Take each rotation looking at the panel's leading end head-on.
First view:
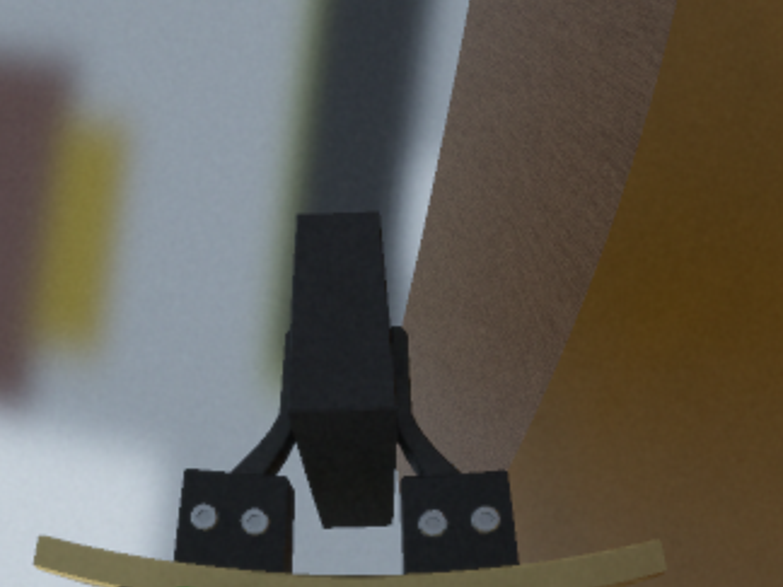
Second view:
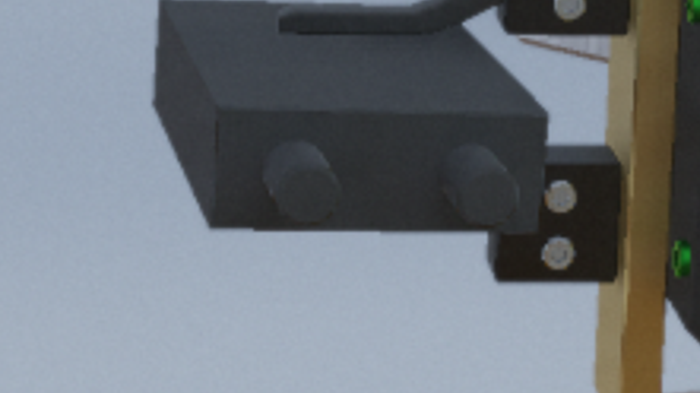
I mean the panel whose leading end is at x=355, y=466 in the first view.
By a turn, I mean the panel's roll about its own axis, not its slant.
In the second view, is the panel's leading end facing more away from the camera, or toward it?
toward
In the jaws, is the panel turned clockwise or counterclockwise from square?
clockwise
